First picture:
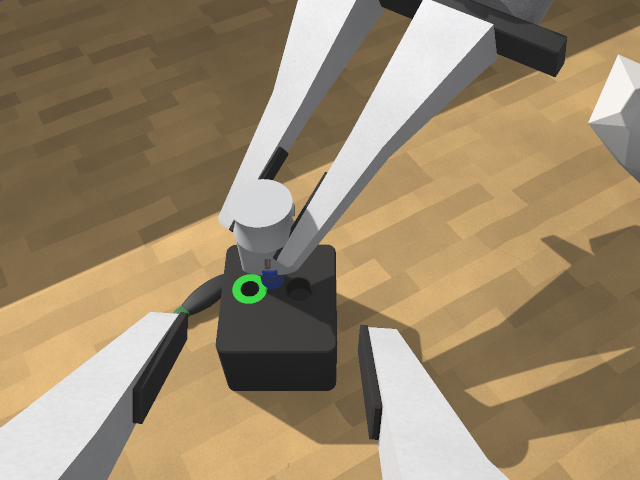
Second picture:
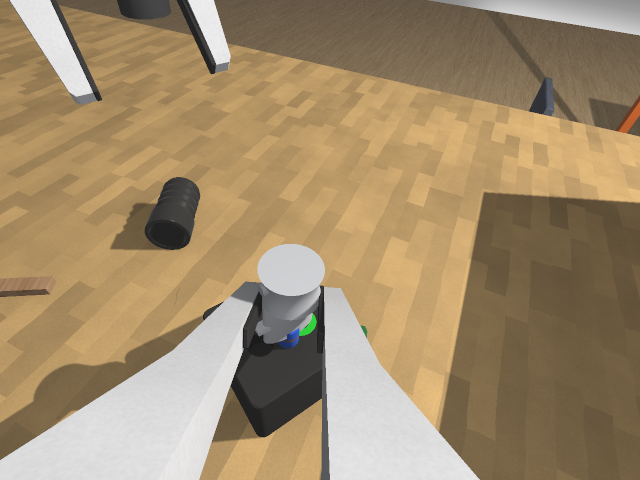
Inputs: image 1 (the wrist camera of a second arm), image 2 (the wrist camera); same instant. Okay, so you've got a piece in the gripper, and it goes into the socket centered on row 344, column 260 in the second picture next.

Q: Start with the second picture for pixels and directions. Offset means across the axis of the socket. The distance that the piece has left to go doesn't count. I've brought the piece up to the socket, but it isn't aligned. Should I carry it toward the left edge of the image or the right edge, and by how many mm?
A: The left edge, 10 mm

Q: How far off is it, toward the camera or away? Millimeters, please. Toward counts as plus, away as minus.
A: -1 mm

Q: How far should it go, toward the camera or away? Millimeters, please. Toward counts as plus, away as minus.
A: +1 mm

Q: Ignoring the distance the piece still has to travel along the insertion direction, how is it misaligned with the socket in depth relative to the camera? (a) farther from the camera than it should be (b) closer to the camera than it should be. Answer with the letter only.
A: a

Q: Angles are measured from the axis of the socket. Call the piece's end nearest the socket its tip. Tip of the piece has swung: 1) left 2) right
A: 1

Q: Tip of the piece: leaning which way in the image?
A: Left

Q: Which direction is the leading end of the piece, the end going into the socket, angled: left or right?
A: left
